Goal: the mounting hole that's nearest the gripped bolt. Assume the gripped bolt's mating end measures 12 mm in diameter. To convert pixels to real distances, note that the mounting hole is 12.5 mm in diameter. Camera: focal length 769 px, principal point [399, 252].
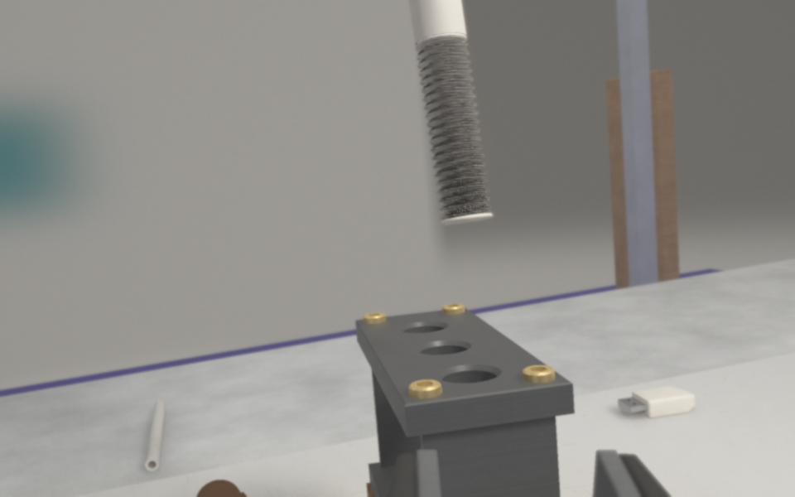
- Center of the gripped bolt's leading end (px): [467, 221]
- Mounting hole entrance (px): [469, 373]
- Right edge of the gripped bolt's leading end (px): [493, 217]
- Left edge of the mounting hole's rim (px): [441, 375]
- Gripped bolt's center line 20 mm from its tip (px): [454, 132]
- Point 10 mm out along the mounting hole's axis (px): [465, 330]
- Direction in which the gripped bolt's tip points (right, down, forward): [0.14, 0.99, -0.02]
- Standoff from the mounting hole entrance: 34.5 mm
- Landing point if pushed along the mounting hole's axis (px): [477, 371]
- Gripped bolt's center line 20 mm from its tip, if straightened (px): [460, 130]

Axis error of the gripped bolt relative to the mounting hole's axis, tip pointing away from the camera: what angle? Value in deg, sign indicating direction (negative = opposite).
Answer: -8

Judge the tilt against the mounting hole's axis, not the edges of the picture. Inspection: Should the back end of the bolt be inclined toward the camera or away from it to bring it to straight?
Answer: The back end should be inclined 8° toward the camera.

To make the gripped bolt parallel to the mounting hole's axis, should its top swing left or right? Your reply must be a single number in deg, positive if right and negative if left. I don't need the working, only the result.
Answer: 4

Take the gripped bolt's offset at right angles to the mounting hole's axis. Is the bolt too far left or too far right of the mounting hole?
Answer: right
